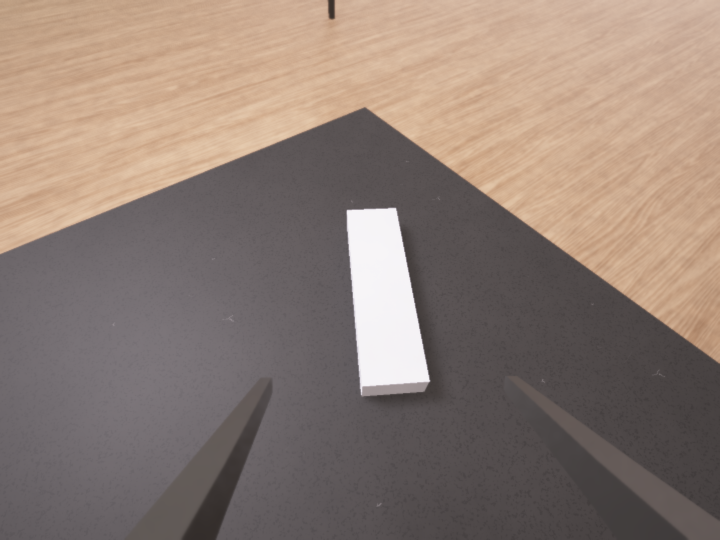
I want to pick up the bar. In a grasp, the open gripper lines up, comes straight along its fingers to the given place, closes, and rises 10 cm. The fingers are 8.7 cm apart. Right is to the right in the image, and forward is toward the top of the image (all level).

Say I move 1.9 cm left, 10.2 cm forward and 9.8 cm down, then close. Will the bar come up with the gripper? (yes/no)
no
